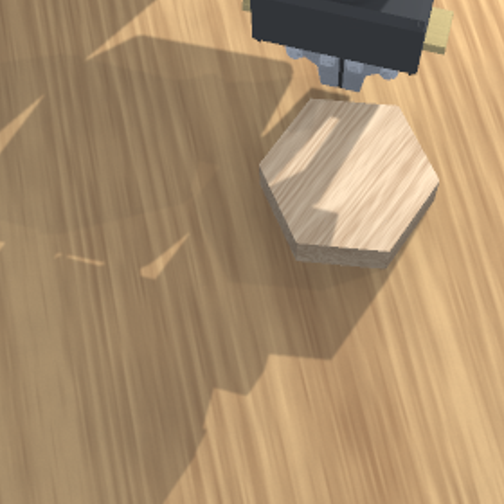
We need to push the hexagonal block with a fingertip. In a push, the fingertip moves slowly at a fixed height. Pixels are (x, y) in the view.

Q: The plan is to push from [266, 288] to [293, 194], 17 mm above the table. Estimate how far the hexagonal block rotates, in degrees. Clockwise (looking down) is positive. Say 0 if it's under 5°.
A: 15
